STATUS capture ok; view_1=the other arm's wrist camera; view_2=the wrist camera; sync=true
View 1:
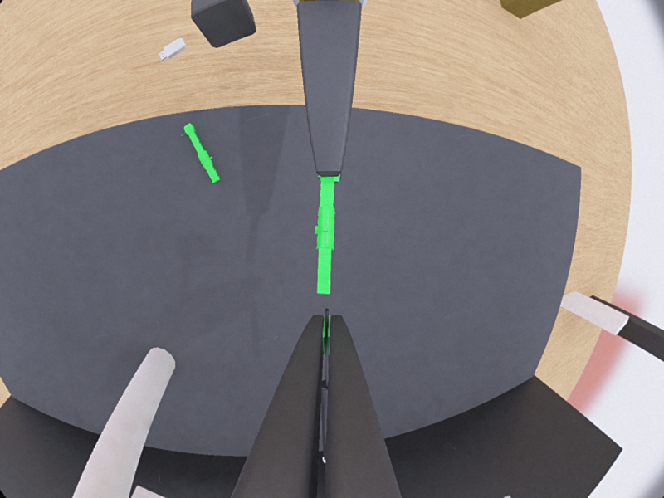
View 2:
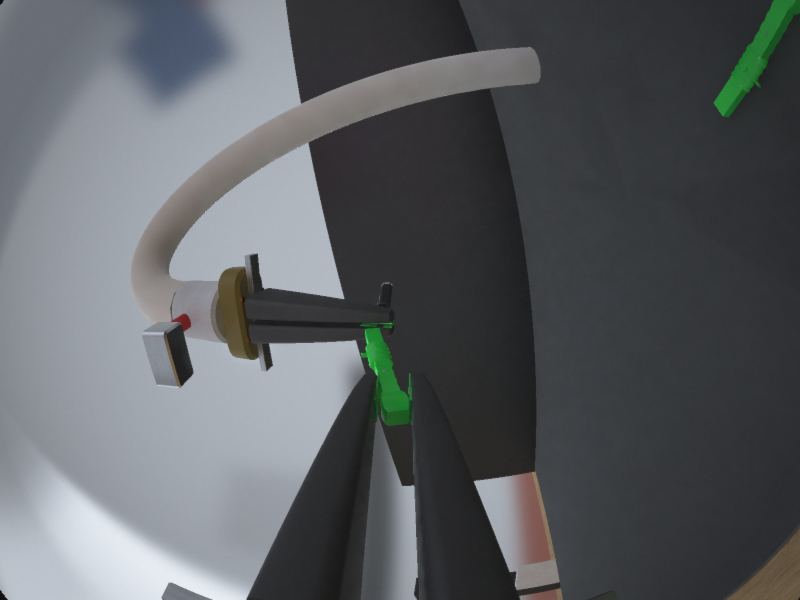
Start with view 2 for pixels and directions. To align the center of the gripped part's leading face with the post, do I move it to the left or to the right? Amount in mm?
Right, 4.2 mm
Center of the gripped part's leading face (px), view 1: (323, 293)
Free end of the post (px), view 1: (326, 309)
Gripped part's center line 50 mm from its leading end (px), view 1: (327, 196)
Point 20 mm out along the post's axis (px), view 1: (326, 272)
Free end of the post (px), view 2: (379, 328)
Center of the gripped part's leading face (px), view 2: (372, 332)
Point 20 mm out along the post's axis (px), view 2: (377, 340)
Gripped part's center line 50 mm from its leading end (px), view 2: (383, 371)
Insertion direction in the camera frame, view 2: [0.00, -0.27, 0.96]
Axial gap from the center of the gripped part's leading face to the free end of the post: 10.4 mm
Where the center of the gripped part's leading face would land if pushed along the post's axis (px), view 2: (373, 326)
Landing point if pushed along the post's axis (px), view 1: (324, 312)
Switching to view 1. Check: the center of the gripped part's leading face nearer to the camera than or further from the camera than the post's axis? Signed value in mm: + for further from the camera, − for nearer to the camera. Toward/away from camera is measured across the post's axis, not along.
-4.0
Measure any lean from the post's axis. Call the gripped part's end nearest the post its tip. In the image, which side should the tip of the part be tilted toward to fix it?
Right
